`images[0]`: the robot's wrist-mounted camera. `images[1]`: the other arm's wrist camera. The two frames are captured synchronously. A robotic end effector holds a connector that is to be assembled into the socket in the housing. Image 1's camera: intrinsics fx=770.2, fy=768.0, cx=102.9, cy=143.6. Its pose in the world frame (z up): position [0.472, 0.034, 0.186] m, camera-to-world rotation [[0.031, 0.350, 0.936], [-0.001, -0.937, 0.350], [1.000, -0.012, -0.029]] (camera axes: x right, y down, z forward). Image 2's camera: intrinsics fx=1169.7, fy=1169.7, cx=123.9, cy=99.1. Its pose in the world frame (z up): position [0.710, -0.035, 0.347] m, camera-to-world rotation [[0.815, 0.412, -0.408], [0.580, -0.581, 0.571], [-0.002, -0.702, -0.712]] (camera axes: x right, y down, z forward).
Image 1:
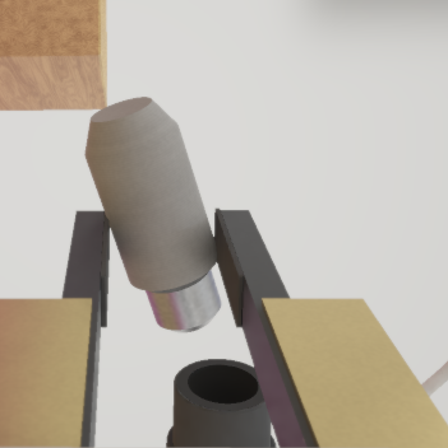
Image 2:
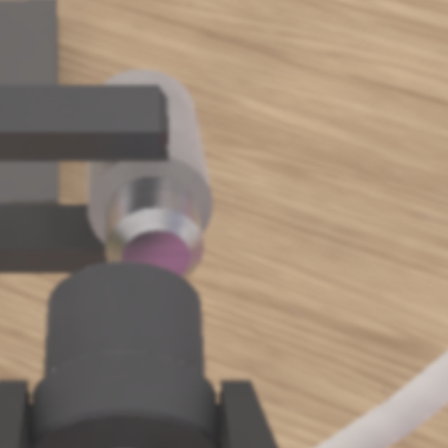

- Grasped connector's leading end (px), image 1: [191, 318]
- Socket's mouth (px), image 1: [222, 383]
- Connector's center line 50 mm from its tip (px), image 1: [123, 116]
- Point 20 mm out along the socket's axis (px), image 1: [225, 302]
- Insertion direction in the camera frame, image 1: [0.01, 0.97, 0.26]
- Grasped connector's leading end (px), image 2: [155, 258]
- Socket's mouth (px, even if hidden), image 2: [124, 305]
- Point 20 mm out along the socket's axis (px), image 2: [124, 197]
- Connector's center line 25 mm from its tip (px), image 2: [146, 173]
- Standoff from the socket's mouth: 13.5 mm
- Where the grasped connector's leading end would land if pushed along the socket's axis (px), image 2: [157, 332]
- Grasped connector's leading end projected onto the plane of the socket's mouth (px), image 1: [190, 371]

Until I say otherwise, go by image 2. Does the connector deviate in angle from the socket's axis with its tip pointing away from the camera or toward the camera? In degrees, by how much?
Toward, 18 deg

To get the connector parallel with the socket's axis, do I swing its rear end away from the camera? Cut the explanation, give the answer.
No

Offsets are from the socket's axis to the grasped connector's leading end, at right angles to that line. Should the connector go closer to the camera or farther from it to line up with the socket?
Closer

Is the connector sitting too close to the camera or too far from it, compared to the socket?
Too far

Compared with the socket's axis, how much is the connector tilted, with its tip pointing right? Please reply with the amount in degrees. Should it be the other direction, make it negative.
3

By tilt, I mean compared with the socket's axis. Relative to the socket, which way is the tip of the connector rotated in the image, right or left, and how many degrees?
Right, 3 degrees
